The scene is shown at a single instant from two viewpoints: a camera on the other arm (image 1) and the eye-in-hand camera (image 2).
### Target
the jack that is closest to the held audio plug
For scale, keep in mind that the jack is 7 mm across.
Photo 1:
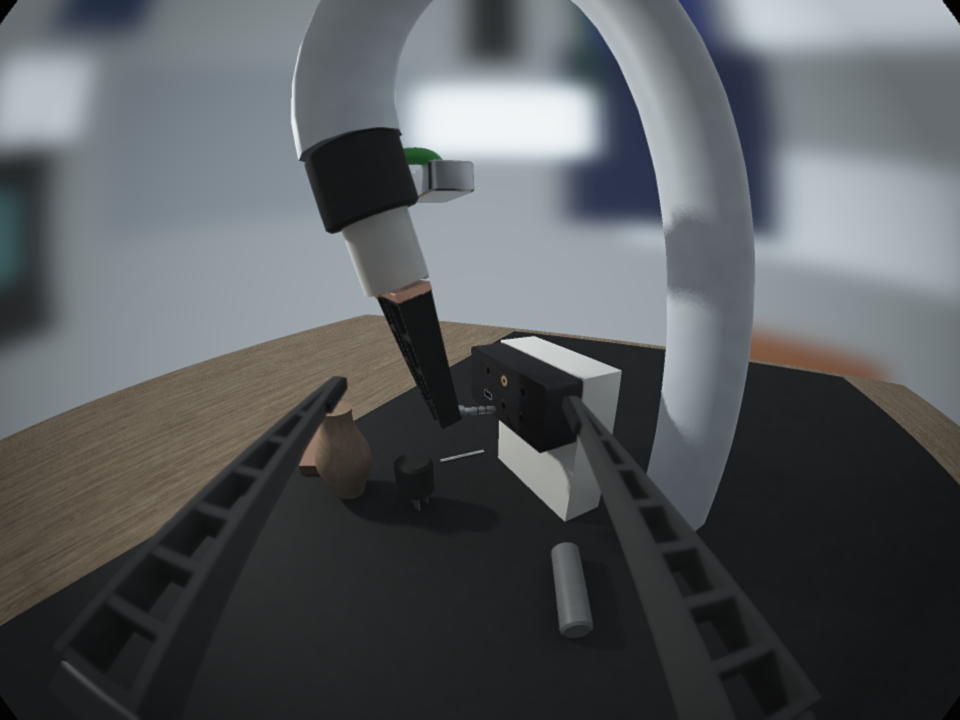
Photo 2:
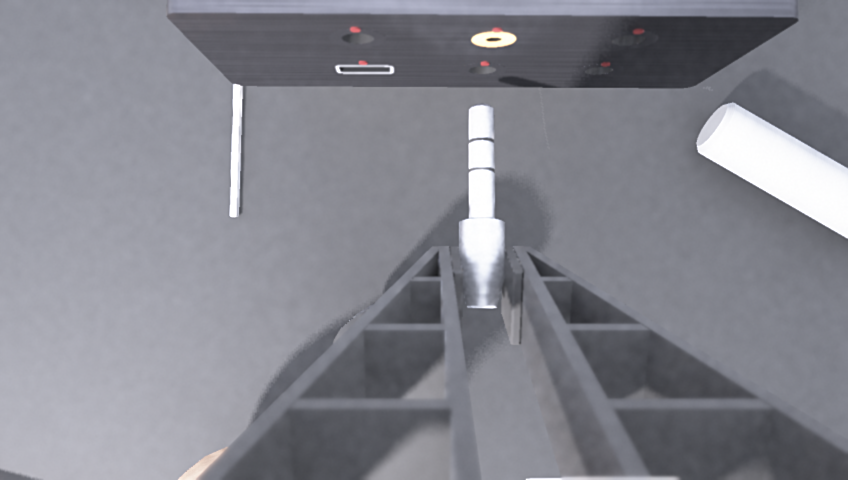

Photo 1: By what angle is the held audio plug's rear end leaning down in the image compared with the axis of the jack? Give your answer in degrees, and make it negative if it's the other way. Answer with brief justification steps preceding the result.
Leading end at [494, 409]
30 mm back along its center line: [462, 411]
If it were straight, that would be at [462, 416]
The difference has a component of 4.4 px up in the image
At about 1.2 px/mm, that's 4.4 / 1.2 = 3.7 mm
Its rear end leans asin(3.7 / 30) = 7° that way, so its leading end points down in the image
So: -7

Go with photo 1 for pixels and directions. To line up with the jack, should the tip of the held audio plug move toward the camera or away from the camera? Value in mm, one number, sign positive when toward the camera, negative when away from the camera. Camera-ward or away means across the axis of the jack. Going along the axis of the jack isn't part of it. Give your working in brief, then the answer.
Photo 1: leading end at [494, 409], jack at [503, 406]
Photo 2: leading end at [481, 106], jack at [482, 70]
Let g be the gap along the axis, d the offset away from photo 1's camera, and s the offset downward in photo 1
s ≈ 1.1 mm
In photo 1 it looks 8.3 mm out along the axis: 0.89 g + 0.46 d = 8.3
In photo 2 it looks -0.2 mm across the axis (right is positive): -0.93 d + 0.37 s = -0.2
Solving: g = 9.0 mm, d = 0.7 mm
So: 0.7

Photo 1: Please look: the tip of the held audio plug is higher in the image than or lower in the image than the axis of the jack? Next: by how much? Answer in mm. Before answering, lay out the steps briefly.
Leading end at [494, 409], jack at [503, 406]
Gap along the axis ≈ 9.0 mm
Pushed straight in, it lands at [503, 407]
Its miss has a component of 1.3 px down in the image
Scale that way ≈ 1.14 px/mm
Offset = 1.3 / 1.14 = 1.1 mm
So: lower, 1.1 mm

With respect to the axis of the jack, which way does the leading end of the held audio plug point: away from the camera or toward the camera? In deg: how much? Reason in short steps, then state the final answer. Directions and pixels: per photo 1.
If it were straight, the held audio plug would be seen about 64° from end-on
It's seen about 62° from end-on
Its rear end leans 64 - 62 = 2° toward the camera, so its leading end points away from the camera
So: away, 2°
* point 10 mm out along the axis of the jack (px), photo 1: [493, 408]
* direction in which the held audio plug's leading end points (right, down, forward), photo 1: [0.90, 0.00, 0.44]
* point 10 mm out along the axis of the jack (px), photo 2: [482, 109]
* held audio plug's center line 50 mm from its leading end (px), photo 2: [481, 304]
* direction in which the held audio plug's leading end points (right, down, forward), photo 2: [0.01, -0.99, 0.16]
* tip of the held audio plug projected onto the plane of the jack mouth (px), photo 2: [481, 71]
